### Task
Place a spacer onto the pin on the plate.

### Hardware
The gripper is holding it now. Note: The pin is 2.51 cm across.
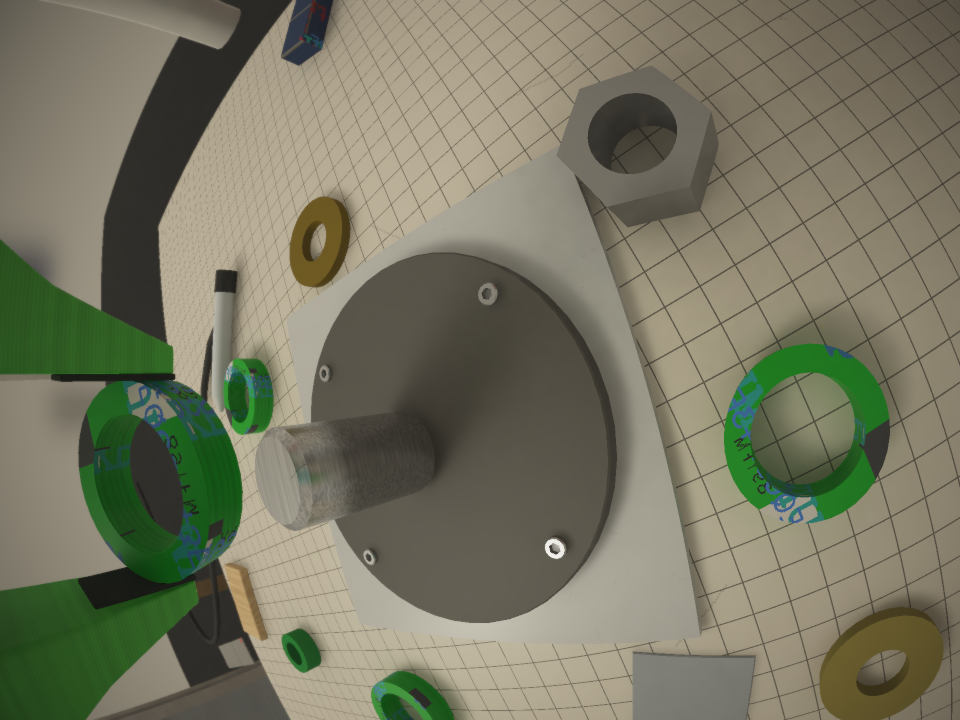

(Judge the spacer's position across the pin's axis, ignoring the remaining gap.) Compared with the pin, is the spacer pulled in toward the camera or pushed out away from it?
Pulled in
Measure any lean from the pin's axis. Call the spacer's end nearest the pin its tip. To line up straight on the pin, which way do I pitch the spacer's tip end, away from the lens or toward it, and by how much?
Toward the lens, 28.9°
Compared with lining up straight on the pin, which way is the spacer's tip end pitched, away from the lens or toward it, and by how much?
Away from the lens, 28.9°
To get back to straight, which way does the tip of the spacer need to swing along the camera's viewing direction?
Toward the camera
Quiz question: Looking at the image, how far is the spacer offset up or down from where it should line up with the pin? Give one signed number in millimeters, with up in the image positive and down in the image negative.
+5 mm
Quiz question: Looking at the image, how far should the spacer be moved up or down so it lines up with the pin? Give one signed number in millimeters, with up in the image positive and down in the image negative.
-5 mm
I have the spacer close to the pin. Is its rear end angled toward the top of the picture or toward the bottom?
Bottom
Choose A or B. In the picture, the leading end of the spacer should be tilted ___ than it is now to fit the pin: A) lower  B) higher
A
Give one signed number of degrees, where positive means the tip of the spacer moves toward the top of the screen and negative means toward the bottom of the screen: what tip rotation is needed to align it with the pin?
-6.2
